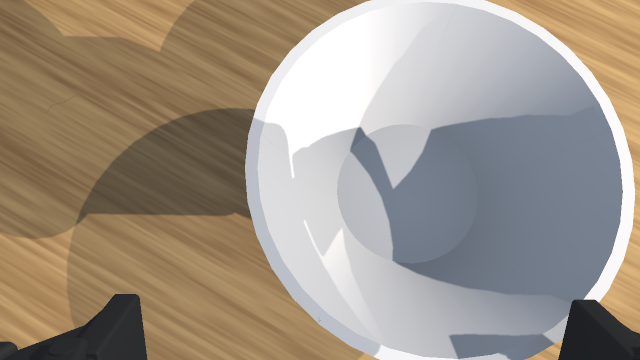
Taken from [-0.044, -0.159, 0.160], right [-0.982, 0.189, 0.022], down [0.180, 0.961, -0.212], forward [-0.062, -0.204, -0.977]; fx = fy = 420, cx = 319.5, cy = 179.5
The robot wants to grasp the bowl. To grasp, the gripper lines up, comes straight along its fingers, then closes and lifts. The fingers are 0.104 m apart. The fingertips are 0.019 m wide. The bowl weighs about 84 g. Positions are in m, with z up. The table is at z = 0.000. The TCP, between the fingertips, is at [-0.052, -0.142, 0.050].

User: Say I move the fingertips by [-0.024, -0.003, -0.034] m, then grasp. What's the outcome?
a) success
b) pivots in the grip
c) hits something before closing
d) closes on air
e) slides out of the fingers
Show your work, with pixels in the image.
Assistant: Open fingertips: [255, 291] and [567, 295]
Their height above the table: 0.016 m
Way in: clear.
The fingers overlap it by 0.034 m from their tips.
They meet a corner or a slope.
That's too steep for friction to hold.
Answer: e

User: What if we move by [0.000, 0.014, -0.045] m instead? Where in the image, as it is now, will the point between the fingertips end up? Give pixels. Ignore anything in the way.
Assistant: [350, 356]
